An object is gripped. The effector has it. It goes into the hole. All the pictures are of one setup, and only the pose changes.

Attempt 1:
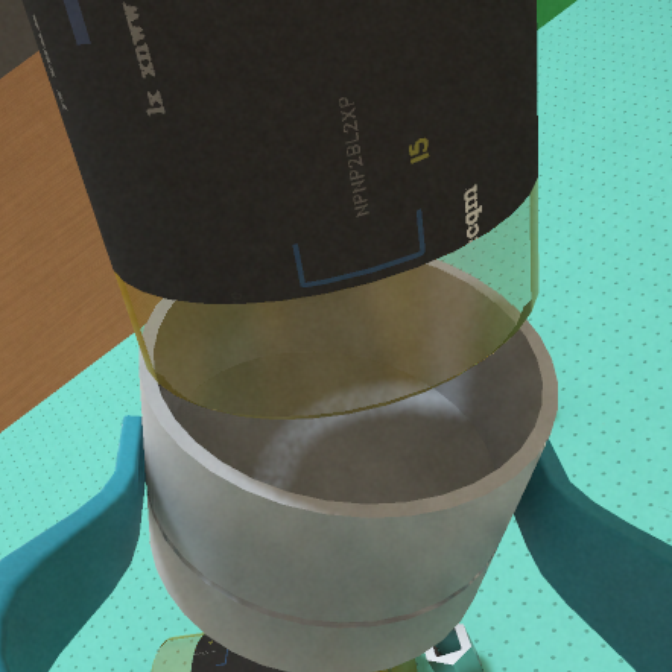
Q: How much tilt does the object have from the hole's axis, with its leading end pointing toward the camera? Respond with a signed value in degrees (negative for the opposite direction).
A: 8
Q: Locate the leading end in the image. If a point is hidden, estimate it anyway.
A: (331, 311)
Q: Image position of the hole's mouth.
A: (345, 354)
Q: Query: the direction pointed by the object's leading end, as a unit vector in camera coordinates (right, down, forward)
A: [0.24, 0.78, 0.58]

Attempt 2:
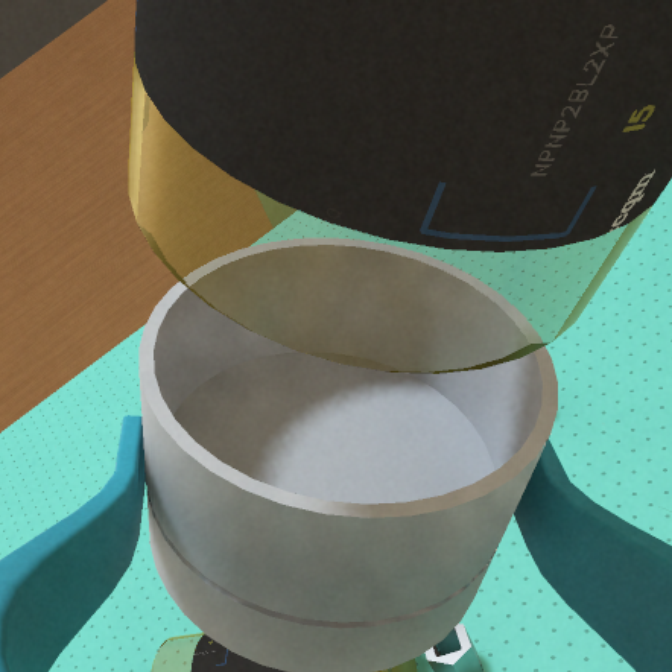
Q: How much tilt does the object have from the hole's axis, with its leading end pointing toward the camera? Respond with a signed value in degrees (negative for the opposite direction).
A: -4
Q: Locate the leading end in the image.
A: (361, 208)
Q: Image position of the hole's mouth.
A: (345, 354)
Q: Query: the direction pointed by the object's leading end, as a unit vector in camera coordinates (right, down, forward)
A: [-0.12, 0.59, 0.80]
